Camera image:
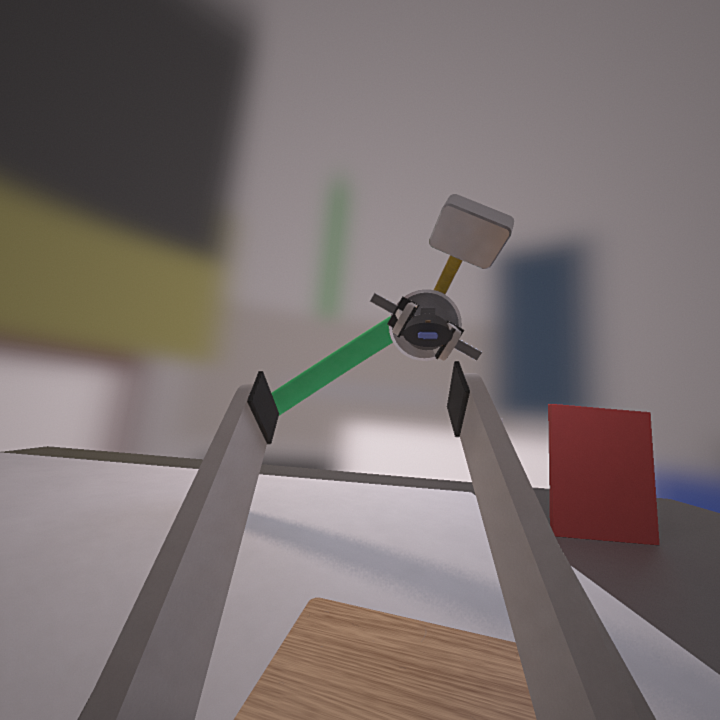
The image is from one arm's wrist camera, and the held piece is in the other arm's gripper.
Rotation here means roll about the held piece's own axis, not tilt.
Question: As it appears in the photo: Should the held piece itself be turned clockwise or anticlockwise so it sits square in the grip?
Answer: clockwise

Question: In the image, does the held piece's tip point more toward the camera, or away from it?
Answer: toward

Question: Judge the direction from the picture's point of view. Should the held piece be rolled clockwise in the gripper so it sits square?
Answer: yes

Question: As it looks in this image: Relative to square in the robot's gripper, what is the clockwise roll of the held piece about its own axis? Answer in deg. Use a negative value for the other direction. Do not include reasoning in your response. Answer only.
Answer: -27

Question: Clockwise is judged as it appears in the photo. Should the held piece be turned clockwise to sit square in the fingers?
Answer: yes
